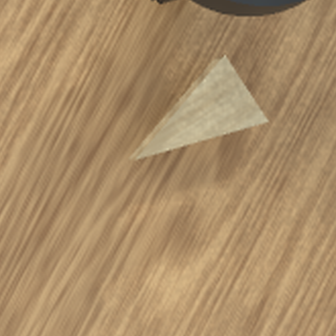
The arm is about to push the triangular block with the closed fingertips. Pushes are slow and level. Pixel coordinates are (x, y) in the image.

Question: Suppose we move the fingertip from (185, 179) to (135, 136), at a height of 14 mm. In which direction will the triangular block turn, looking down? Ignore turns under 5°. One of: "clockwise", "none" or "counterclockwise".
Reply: clockwise
